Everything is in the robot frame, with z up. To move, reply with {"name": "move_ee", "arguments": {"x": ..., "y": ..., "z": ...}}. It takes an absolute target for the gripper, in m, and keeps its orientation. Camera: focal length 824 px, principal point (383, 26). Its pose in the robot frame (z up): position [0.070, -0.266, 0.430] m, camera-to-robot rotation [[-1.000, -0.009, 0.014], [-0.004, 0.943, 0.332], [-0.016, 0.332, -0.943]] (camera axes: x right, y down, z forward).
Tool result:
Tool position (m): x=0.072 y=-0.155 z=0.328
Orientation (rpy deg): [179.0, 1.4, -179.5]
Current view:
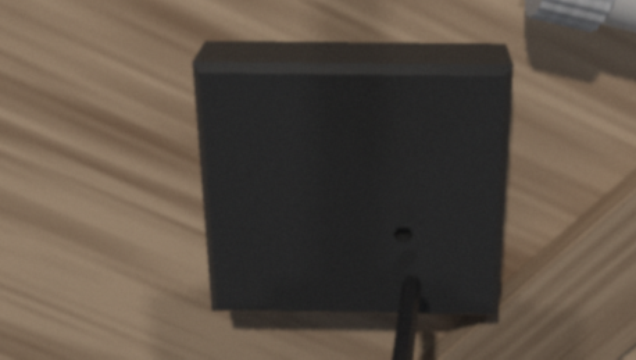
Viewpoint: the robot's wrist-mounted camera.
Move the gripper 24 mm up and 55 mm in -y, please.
{"name": "move_ee", "arguments": {"x": 0.072, "y": -0.210, "z": 0.352}}
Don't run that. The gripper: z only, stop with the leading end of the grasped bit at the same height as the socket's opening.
{"name": "move_ee", "arguments": {"x": 0.072, "y": -0.155, "z": 0.316}}
